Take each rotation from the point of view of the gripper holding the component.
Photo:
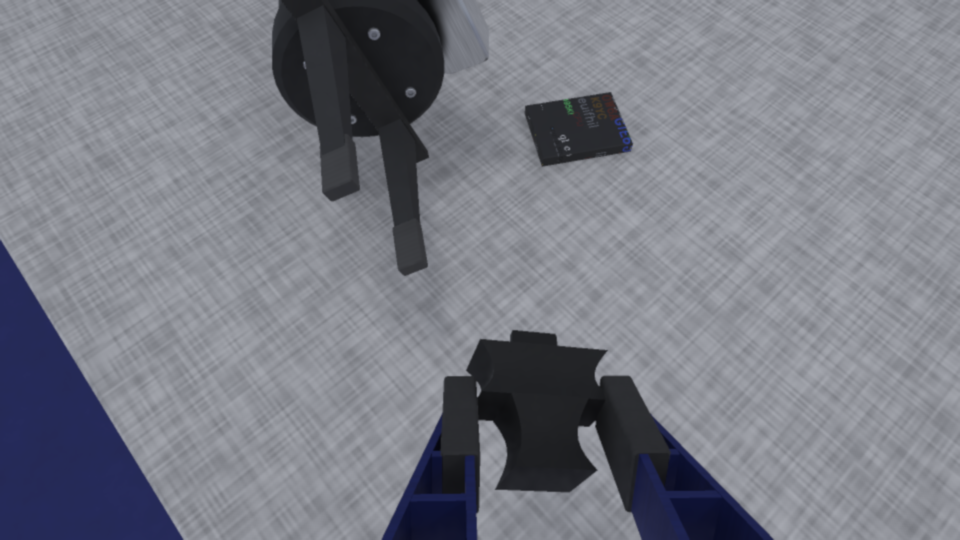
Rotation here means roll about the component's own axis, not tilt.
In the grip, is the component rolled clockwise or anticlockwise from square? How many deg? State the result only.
Clockwise, 10°
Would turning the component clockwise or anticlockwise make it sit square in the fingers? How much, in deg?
Anticlockwise, 10°
